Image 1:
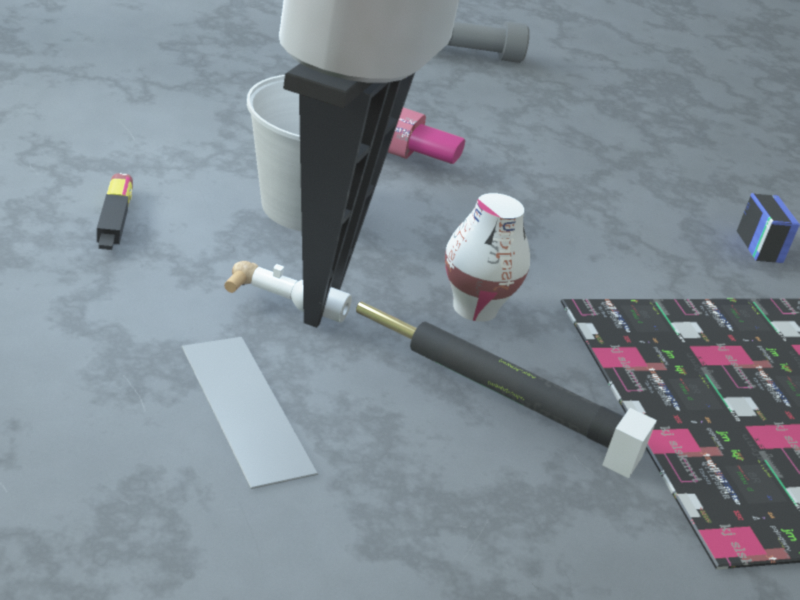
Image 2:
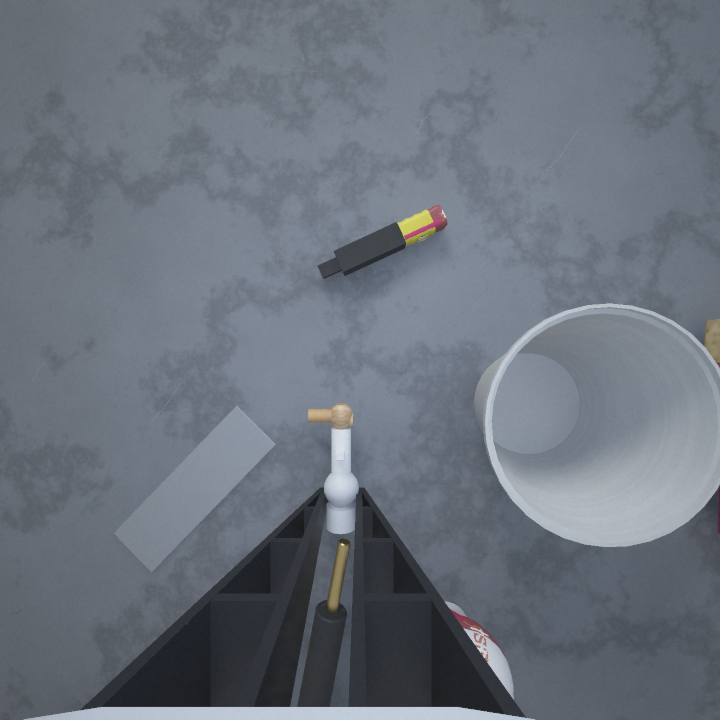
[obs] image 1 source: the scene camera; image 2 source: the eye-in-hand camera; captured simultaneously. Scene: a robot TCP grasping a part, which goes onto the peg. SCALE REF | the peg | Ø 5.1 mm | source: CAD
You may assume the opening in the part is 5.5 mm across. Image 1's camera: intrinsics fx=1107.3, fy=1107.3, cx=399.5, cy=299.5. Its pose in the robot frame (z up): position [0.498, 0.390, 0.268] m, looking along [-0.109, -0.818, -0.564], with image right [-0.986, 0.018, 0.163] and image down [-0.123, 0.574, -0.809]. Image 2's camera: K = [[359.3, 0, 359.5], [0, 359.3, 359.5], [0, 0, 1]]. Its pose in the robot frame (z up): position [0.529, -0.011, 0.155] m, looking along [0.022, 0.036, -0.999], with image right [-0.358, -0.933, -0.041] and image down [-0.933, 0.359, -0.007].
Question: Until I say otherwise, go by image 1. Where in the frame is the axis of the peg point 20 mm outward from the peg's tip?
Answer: x=317, y=286

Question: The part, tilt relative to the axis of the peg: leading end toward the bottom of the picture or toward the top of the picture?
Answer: up

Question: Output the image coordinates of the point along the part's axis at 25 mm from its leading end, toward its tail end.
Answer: x=289, y=288

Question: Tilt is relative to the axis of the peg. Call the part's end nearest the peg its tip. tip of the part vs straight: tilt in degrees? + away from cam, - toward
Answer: +9°

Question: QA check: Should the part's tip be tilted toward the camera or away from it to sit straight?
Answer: The tip should be tilted 9° toward the camera.

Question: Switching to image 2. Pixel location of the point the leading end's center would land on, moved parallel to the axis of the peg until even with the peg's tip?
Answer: x=339, y=537

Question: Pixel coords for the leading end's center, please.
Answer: x=341, y=527

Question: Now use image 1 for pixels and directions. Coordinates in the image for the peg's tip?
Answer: x=358, y=306

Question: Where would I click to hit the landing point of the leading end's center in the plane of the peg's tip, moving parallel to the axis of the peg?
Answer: x=354, y=313

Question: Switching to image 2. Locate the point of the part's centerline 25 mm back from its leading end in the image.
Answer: x=341, y=465

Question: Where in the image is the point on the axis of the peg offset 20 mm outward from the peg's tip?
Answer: x=353, y=492

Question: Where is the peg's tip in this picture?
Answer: x=344, y=541

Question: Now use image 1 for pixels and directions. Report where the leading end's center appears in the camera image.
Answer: x=346, y=308

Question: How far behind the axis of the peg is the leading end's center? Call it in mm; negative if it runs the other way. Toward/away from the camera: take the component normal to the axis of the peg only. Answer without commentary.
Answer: -0.6

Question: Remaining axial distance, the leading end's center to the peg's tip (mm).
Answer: 4.4 mm
